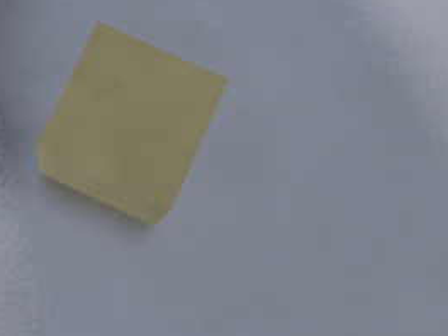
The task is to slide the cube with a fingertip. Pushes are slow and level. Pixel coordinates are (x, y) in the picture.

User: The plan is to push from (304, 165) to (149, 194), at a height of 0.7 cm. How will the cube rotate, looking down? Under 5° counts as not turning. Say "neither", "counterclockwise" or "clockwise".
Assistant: clockwise
